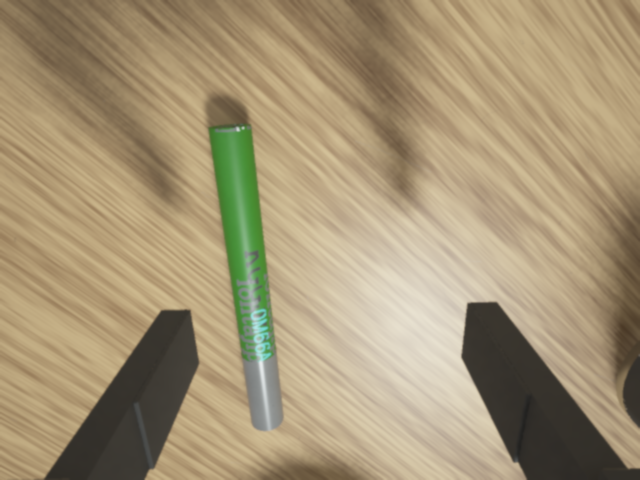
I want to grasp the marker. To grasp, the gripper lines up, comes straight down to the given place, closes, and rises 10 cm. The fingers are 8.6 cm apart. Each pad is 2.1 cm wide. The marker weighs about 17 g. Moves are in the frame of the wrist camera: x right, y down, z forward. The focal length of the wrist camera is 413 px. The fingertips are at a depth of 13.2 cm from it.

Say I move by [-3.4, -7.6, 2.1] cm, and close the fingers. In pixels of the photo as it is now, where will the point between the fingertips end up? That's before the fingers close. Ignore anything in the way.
[235, 116]

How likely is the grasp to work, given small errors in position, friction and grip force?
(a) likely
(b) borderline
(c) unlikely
a
